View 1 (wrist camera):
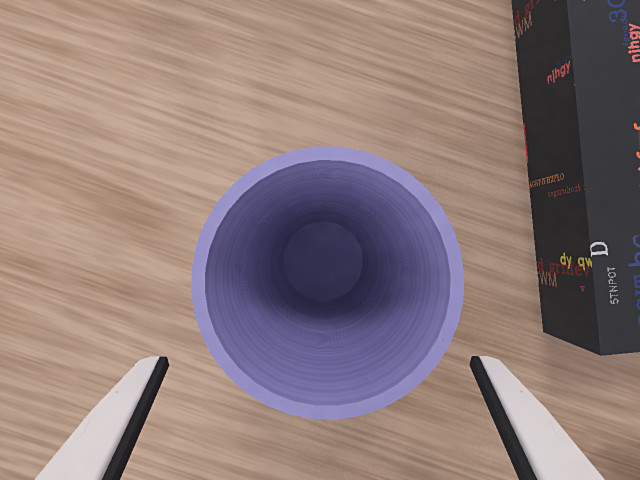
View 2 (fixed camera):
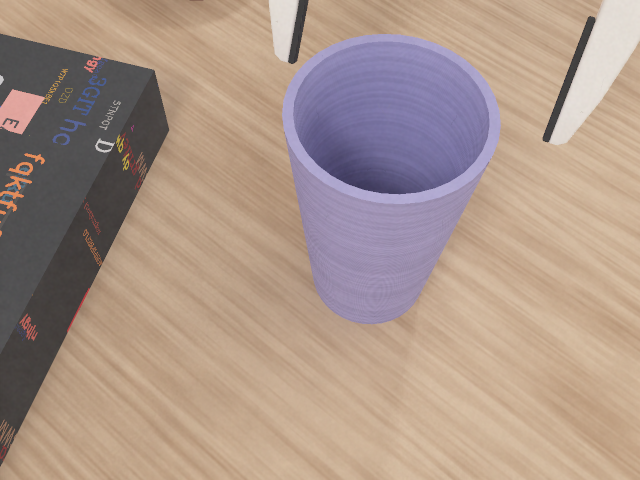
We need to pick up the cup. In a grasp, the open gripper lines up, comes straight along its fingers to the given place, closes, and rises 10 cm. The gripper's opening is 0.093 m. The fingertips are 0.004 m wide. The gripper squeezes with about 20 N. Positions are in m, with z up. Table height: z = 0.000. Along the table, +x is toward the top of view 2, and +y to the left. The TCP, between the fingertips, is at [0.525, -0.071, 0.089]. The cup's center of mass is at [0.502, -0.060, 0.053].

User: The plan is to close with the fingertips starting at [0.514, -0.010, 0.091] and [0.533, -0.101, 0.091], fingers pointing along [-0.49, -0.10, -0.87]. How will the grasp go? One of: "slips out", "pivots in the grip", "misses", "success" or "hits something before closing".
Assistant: slips out
